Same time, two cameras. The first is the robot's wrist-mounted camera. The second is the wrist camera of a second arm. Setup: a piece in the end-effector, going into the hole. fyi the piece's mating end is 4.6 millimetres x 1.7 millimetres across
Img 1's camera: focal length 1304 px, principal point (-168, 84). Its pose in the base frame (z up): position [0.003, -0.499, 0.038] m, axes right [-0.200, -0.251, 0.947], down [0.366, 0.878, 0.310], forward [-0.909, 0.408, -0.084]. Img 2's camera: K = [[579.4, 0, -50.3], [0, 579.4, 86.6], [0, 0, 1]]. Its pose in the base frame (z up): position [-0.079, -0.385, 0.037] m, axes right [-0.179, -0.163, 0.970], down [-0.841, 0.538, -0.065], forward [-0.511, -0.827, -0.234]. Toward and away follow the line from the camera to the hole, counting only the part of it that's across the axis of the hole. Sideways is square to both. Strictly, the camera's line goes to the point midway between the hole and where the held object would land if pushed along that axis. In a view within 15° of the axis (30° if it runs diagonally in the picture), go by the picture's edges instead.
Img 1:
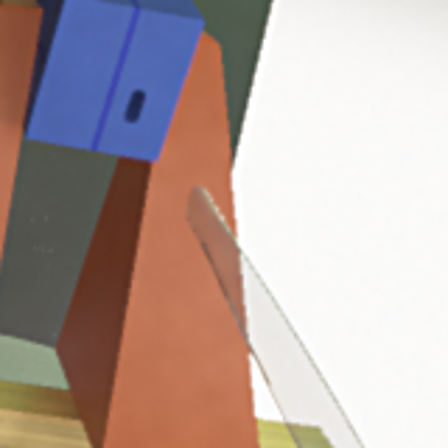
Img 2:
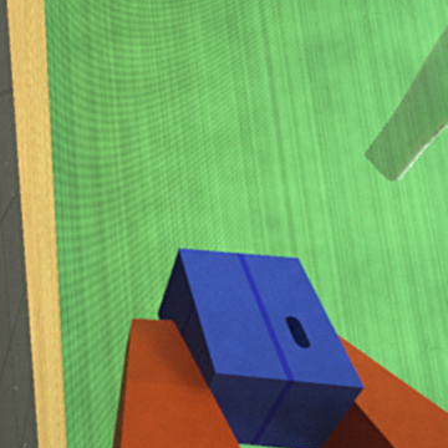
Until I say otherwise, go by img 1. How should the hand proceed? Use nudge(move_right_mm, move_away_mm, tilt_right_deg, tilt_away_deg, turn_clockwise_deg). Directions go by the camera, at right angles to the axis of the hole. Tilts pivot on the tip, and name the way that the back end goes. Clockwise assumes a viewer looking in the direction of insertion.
nudge(-1.7, 1.0, -2, -6, 9)
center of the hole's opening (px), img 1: (134, 106)
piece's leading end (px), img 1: (195, 202)
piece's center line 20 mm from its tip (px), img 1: (261, 322)
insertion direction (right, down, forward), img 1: [0.01, -0.42, 0.91]
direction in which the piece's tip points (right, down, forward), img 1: [-0.07, -0.48, 0.87]
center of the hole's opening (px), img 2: (297, 331)
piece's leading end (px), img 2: (381, 166)
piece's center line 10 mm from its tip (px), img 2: (436, 94)
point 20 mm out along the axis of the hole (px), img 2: (357, 224)
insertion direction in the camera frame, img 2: [-0.01, 0.84, 0.55]
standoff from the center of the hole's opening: 27.1 mm
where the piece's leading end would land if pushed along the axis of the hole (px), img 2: (297, 320)
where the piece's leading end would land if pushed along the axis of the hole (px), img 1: (144, 95)
